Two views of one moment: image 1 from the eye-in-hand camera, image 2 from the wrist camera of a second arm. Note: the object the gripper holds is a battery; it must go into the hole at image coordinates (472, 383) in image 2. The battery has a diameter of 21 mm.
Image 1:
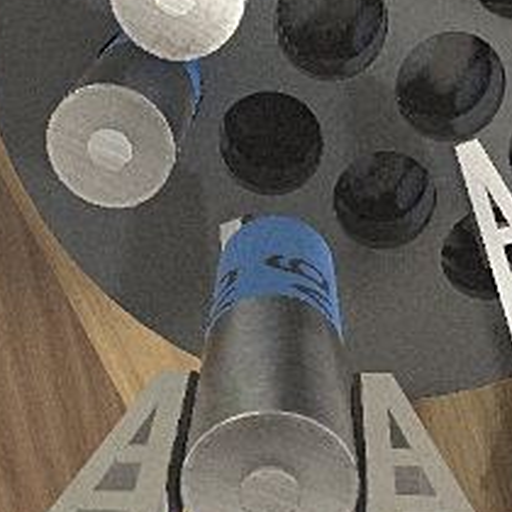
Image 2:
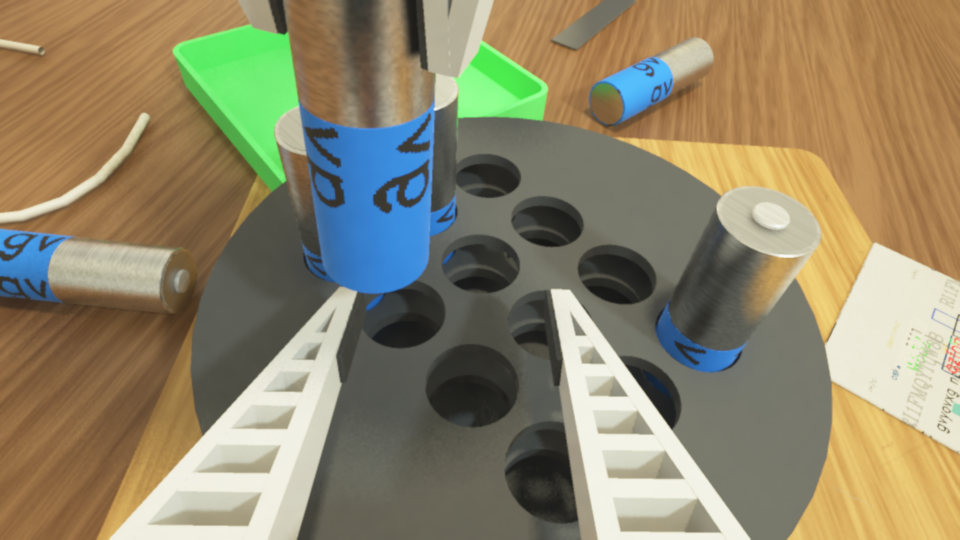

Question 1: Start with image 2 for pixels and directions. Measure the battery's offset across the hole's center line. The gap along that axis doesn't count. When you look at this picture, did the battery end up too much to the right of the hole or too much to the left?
left
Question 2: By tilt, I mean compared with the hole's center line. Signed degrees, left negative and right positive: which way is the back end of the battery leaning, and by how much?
+2°
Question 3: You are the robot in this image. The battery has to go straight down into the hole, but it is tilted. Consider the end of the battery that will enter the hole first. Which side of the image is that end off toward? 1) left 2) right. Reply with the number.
1
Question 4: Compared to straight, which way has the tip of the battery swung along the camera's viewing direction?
Toward the camera
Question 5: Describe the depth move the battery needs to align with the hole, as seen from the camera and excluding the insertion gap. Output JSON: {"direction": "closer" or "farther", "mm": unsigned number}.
{"direction": "closer", "mm": 9.7}
